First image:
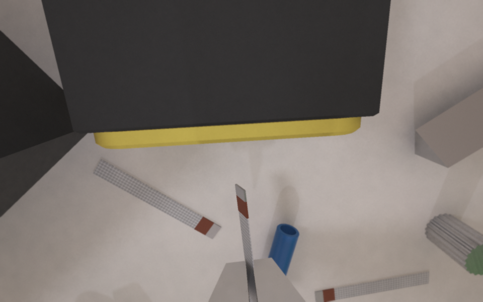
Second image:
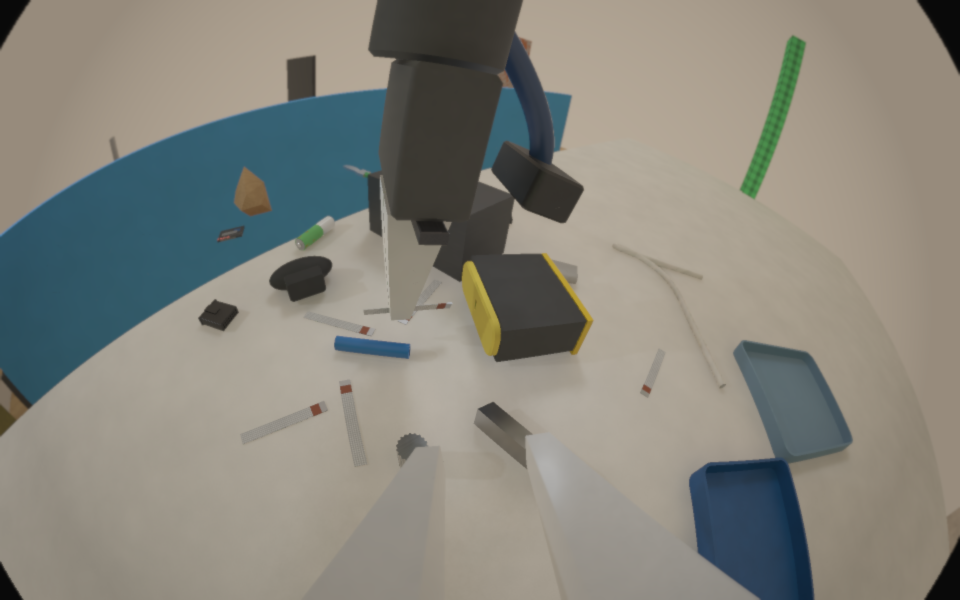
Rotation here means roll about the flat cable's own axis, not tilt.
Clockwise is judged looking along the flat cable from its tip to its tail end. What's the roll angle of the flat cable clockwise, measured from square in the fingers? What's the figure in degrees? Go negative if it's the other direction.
-21

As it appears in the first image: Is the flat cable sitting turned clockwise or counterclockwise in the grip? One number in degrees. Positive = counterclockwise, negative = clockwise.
+21

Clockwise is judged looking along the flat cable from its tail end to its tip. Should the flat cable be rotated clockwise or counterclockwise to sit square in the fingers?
counterclockwise

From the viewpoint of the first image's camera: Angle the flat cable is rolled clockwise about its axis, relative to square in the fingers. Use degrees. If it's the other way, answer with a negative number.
-21
